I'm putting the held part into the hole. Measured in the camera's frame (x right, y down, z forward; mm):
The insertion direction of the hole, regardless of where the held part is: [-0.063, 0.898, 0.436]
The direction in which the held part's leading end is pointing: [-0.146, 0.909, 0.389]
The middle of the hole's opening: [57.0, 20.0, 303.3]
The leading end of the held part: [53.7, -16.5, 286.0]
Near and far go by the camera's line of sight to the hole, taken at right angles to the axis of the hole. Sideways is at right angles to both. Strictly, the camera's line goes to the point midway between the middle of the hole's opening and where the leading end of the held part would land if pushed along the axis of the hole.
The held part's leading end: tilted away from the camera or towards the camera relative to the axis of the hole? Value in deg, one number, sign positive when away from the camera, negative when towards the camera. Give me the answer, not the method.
-4
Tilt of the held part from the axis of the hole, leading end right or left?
Left
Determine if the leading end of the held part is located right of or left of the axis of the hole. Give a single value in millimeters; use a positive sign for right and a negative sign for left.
-5.7
